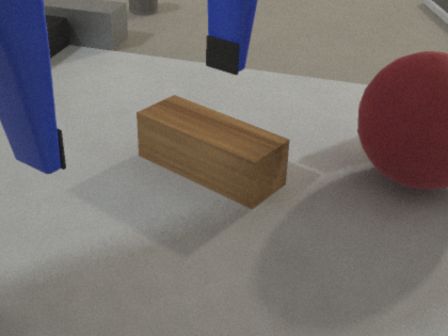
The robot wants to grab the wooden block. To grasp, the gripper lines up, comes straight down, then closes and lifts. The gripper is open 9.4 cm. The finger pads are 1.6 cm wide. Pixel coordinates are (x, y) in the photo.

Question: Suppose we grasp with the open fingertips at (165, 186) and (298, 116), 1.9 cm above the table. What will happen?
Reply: It's held firmly, and lifts cleanly.
